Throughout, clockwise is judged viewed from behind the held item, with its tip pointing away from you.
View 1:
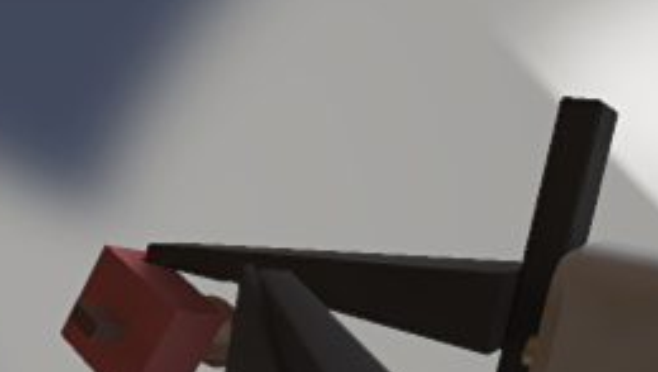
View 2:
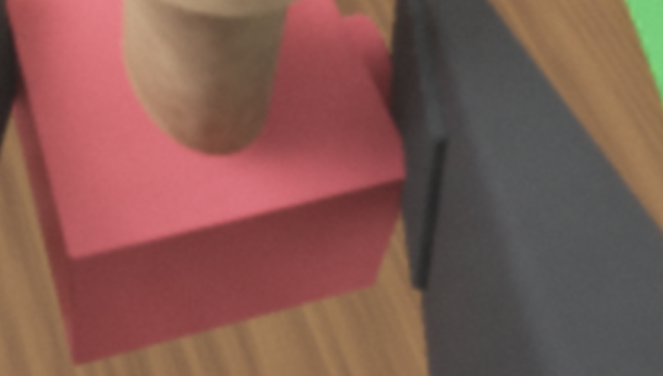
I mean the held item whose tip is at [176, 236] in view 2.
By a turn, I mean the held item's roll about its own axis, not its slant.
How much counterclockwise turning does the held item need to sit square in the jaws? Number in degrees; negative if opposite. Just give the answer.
-19.6

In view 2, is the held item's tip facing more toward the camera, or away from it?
away
